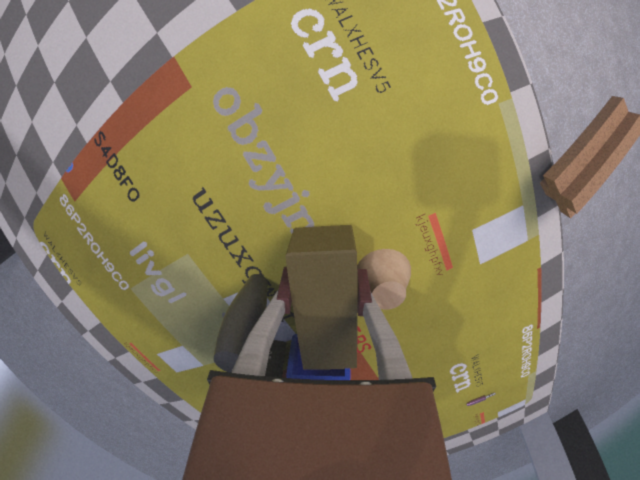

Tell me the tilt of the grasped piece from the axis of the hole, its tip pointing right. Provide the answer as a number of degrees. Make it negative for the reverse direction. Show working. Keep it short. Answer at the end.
Tip at (330, 351)
50 mm back along its center line: (326, 298)
If it were straight, that would be at (333, 300)
The difference has a component of 6.9 px left
At about 1.55 px/mm, that's 6.9 / 1.55 = 4.5 mm
Its rear end leans asin(4.5 / 50) = 5° that way, so its tip points right
Answer: 5

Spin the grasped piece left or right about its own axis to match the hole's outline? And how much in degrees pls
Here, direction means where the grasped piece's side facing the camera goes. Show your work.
Across its tip, its midline runs from (306, 351) to (353, 350)
Matched to the hole, that would run from (306, 351) to (353, 350)
So it's rolled about 0°
Answer: 0°

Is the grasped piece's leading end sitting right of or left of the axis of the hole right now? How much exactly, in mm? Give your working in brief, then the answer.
Tip at (330, 351), hole at (319, 356)
Gap along the axis ≈ 3.9 mm
Pushed straight in, it lands at (330, 354)
Its miss has a component of 10.6 px right
Scale that way ≈ 1.32 px/mm
Offset = 10.6 / 1.32 = 8.0 mm
Answer: 8.0 mm right

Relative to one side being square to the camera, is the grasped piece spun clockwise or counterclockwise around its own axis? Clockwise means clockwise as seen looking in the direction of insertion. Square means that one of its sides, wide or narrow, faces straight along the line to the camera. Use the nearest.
Clockwise

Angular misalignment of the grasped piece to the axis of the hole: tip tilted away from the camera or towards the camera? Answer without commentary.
Towards

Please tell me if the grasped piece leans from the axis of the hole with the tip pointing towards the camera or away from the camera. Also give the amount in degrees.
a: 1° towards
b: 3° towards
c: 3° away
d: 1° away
b
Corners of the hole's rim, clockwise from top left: (296, 337), (343, 338), (345, 376), (291, 374)
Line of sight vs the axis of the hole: 40°
